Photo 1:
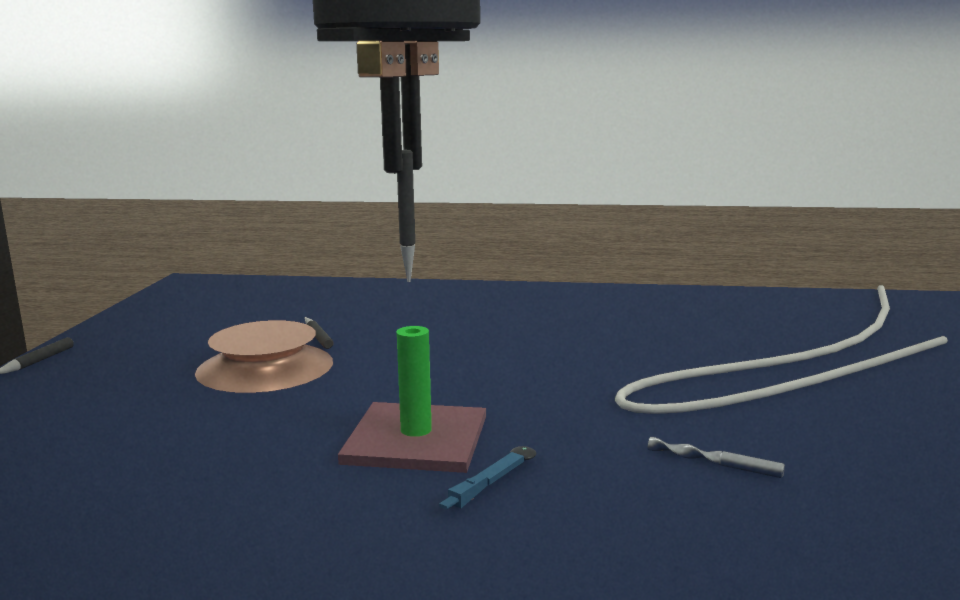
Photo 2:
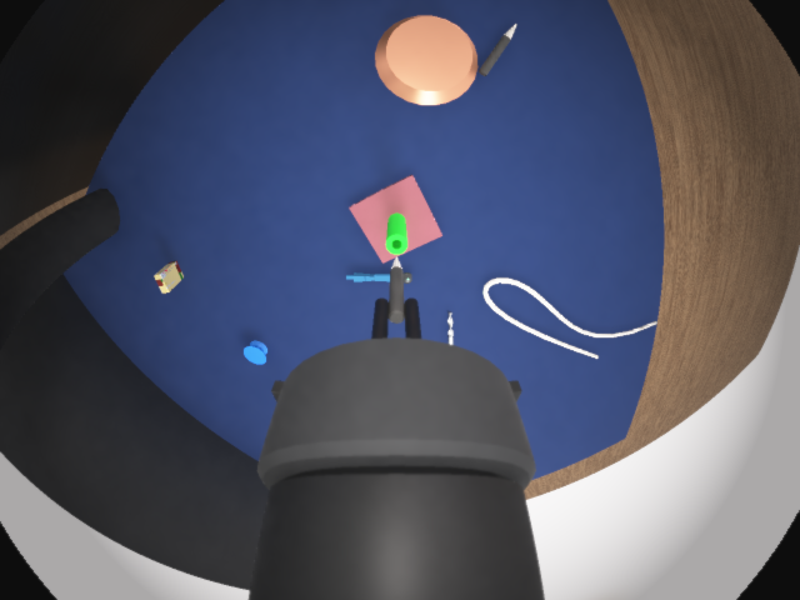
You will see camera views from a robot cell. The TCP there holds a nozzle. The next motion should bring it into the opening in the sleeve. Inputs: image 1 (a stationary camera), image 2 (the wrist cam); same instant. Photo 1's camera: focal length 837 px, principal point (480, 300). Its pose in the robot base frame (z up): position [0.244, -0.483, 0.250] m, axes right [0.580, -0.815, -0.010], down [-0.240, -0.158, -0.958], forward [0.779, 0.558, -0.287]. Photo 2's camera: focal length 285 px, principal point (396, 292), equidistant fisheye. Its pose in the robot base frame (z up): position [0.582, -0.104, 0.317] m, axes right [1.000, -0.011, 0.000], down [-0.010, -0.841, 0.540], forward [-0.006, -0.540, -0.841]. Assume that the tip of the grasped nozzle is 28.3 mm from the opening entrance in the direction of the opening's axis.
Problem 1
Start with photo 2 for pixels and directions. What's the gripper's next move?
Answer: Move the nozzle 1 mm away from the viewer. Then push it straight in.
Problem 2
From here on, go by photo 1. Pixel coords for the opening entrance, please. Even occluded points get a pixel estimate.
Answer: (412, 331)
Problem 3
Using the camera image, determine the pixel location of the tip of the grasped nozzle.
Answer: (408, 281)
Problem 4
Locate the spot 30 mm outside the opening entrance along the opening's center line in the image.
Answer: (410, 279)
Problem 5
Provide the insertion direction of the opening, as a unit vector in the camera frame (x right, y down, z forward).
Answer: [0.01, 0.96, 0.29]
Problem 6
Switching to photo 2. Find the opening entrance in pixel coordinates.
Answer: (396, 244)
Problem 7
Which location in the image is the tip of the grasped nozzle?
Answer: (396, 258)
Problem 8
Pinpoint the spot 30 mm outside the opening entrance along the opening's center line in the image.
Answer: (396, 260)
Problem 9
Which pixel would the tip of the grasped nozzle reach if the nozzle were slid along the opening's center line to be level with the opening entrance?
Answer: (396, 243)
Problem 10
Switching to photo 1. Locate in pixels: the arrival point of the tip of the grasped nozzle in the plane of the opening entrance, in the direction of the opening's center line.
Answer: (410, 330)
